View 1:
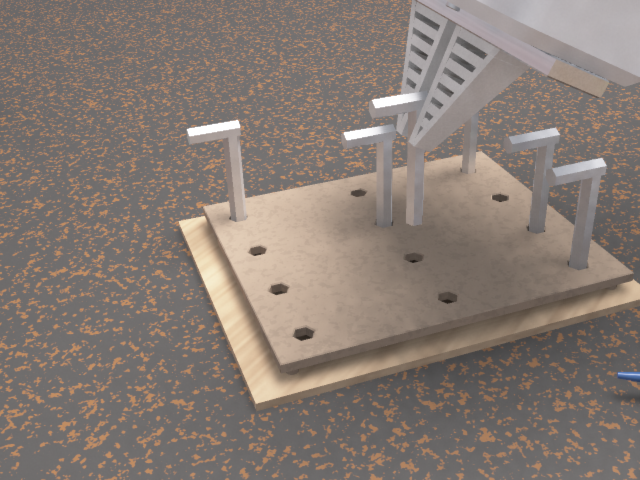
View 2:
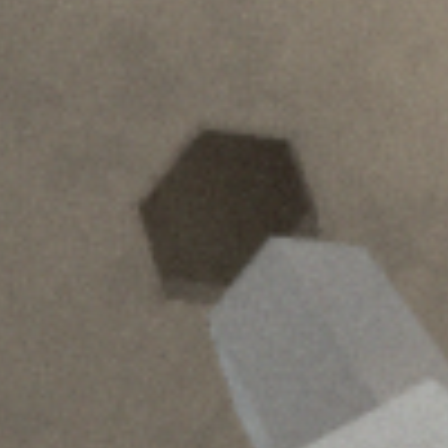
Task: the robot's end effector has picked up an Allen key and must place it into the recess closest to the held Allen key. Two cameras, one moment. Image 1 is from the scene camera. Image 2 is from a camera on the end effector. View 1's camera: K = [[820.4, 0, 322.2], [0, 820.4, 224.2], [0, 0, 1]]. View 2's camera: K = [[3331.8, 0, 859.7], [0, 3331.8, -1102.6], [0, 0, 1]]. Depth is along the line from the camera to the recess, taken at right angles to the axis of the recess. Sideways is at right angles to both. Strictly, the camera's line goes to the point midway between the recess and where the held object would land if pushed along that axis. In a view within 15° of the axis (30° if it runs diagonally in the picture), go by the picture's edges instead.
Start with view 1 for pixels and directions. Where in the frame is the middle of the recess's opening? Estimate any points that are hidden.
x=413, y=256

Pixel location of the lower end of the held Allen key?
x=414, y=222

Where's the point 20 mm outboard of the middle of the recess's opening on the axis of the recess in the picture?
x=414, y=214

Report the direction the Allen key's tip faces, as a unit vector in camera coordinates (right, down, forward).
[0.03, 0.86, 0.51]

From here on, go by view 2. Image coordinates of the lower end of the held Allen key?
x=298, y=324

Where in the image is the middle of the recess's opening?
x=232, y=222

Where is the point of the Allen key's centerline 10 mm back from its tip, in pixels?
x=347, y=404

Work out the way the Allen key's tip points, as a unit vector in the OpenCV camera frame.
[-0.33, 0.12, 0.94]

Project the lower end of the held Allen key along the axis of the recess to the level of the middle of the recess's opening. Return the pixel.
x=235, y=218

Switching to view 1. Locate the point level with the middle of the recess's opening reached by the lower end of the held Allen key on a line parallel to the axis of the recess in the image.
x=413, y=256

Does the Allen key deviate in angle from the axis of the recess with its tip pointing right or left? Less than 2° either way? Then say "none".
none

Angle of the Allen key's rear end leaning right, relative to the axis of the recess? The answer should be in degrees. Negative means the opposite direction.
0
